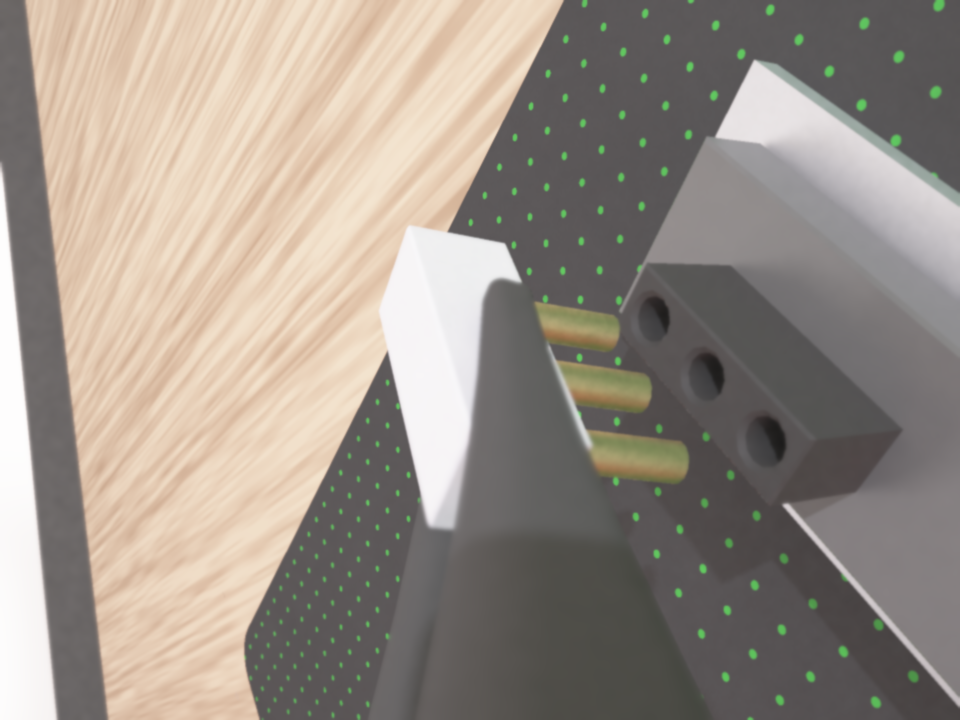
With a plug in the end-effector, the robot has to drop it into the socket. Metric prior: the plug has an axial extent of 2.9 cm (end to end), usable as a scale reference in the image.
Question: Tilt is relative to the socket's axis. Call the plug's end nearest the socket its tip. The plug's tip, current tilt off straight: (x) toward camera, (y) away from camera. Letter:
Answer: x
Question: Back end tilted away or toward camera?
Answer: away
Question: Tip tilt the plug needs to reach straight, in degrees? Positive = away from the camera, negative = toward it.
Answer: +11°
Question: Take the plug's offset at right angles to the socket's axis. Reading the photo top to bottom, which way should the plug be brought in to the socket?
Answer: Toward the top
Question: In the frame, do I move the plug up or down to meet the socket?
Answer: up
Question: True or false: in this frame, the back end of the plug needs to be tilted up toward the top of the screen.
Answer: False
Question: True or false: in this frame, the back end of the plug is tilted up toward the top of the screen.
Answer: True
